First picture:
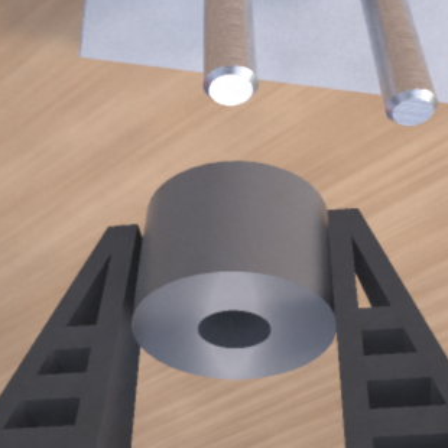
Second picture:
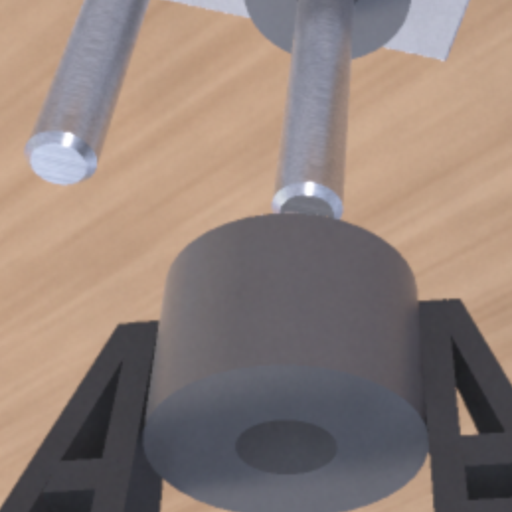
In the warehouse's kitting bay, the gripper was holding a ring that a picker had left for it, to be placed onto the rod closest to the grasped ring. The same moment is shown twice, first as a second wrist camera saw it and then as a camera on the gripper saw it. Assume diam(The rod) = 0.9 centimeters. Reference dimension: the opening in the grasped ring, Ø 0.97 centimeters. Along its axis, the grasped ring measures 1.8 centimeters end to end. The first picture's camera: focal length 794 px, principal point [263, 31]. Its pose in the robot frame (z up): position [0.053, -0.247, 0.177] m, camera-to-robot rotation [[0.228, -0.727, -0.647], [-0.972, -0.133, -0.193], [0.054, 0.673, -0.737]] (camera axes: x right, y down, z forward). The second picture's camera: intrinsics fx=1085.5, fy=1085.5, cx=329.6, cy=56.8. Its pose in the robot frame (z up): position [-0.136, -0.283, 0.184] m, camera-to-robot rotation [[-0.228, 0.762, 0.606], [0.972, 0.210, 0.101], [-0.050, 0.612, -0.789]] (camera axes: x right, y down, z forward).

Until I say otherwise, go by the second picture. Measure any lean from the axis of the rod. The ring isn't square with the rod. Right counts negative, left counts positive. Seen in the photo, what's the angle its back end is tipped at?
-3°

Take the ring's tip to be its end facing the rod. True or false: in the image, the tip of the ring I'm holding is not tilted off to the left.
False

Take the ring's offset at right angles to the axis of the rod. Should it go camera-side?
No.

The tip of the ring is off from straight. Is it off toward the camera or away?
toward

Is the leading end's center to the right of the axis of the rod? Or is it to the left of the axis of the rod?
Left
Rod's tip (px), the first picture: [231, 90]
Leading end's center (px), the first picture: [237, 219]
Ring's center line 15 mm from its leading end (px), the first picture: [234, 310]
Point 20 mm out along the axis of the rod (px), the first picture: [234, 192]
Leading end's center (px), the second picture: [291, 295]
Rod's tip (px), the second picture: [306, 214]
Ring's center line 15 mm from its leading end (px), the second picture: [287, 421]
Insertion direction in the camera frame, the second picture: [0.05, -0.61, 0.79]
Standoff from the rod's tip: 19.3 mm
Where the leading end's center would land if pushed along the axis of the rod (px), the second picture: [303, 170]
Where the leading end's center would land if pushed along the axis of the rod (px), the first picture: [233, 121]

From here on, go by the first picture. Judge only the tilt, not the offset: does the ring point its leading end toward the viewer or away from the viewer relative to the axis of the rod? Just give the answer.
Away
